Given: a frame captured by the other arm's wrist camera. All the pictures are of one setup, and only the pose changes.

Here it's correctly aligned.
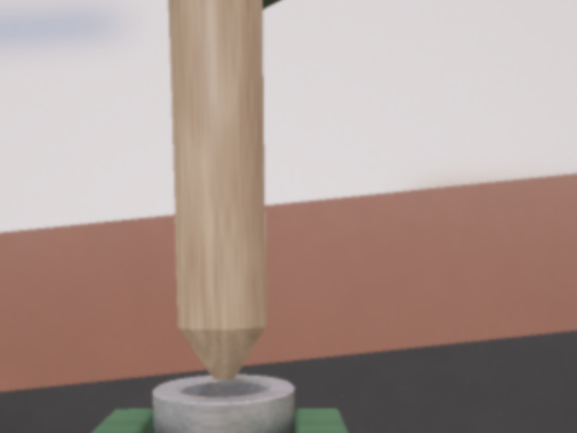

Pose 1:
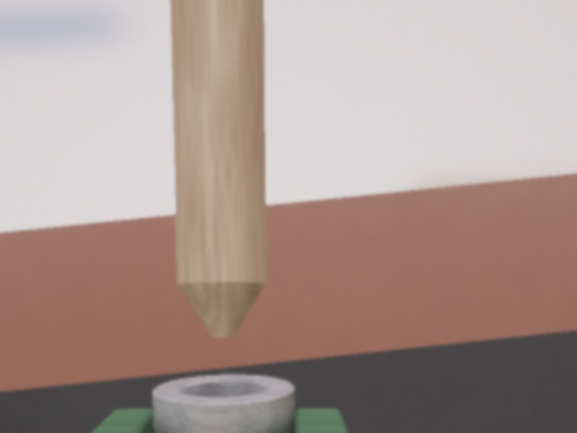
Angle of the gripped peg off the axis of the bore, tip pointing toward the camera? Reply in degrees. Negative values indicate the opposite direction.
0
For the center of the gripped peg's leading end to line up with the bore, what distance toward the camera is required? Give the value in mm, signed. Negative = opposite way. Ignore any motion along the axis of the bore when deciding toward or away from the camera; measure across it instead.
0.0
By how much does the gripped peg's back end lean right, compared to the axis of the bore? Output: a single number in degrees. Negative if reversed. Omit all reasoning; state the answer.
0
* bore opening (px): (224, 386)
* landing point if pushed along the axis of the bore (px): (224, 386)

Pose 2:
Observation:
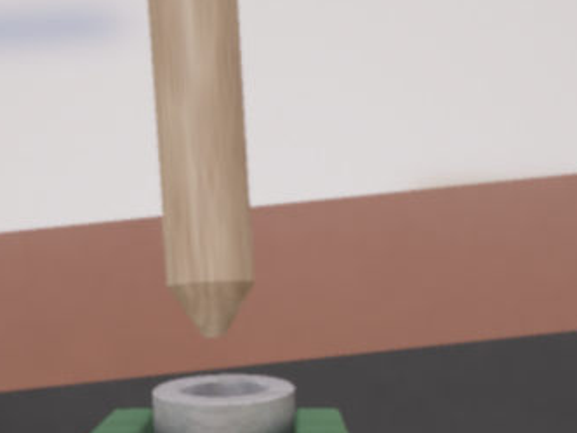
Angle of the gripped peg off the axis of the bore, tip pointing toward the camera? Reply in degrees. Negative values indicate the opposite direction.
2
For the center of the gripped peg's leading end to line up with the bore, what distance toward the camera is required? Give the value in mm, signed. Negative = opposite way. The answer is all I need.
2.1
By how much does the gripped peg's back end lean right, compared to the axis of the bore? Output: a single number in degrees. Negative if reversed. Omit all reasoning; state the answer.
-2
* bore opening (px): (224, 386)
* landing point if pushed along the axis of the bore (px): (215, 385)

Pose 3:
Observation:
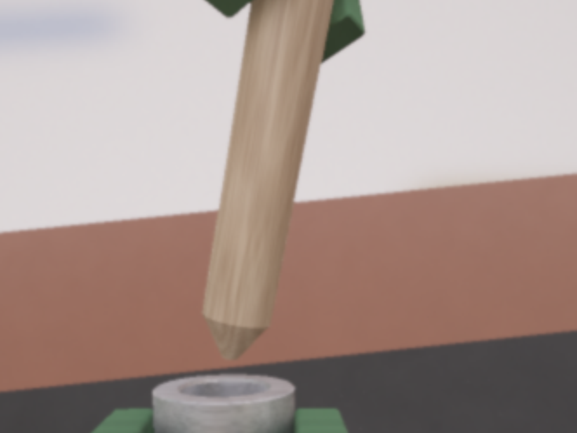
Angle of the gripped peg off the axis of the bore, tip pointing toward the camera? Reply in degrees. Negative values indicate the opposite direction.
-9
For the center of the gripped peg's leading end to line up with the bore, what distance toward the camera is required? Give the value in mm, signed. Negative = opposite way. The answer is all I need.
31.7
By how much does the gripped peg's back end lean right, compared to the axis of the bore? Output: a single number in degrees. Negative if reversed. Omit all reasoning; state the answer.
11
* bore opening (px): (224, 386)
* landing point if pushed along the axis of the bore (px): (230, 366)
